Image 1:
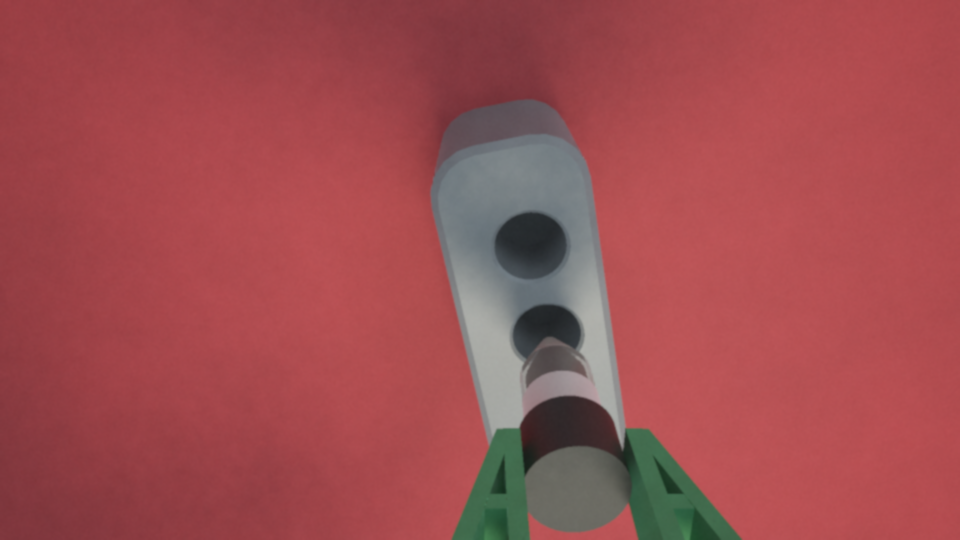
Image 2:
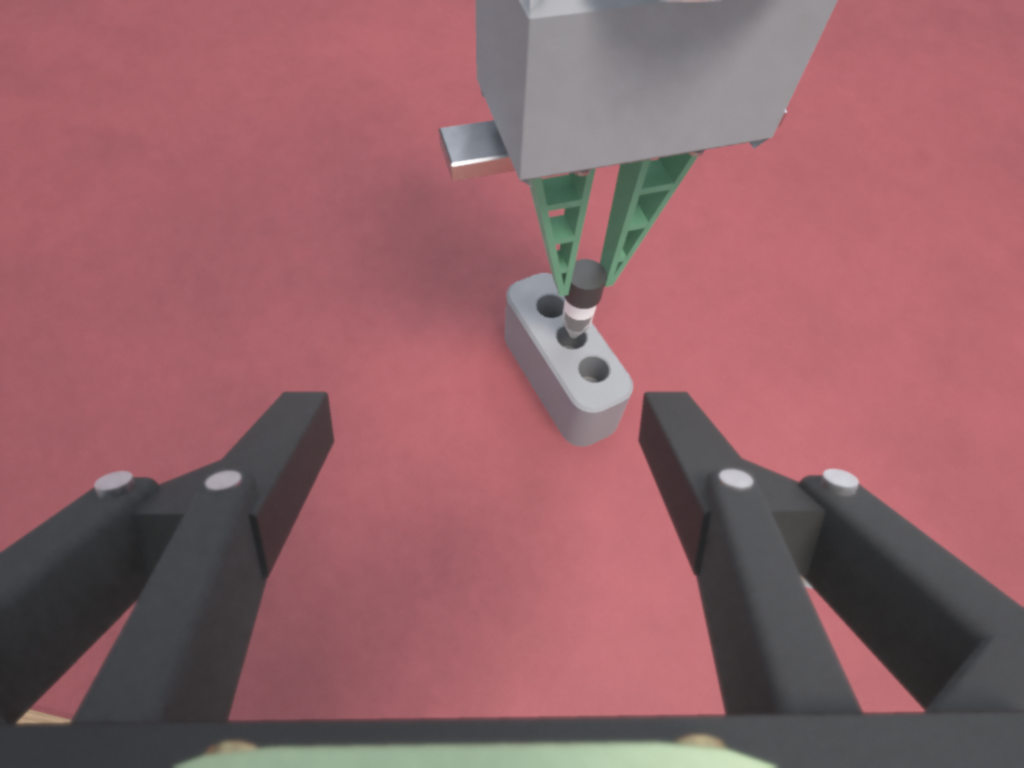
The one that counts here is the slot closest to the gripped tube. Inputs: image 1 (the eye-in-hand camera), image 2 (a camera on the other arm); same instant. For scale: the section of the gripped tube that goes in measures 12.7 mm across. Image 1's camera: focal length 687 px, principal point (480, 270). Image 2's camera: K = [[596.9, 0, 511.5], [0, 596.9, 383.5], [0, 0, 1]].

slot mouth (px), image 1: (547, 336)
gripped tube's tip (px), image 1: (549, 344)
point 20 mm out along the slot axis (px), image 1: (557, 395)
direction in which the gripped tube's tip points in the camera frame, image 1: [0.00, -0.40, 0.91]
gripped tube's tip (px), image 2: (573, 335)
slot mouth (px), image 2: (571, 335)
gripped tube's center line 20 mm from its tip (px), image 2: (579, 307)
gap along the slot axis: 1.5 mm
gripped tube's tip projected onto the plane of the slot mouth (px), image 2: (573, 337)
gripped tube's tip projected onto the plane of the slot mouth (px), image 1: (548, 340)
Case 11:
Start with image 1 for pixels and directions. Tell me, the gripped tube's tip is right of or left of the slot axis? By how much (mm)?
0.2 mm right
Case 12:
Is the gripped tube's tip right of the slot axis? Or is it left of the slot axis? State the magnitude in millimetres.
0.2 mm right
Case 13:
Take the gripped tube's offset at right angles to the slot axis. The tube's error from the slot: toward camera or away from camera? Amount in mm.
Away from camera, 0.9 mm.
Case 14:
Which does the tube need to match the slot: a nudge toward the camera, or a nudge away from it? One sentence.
It needs a nudge toward the camera.
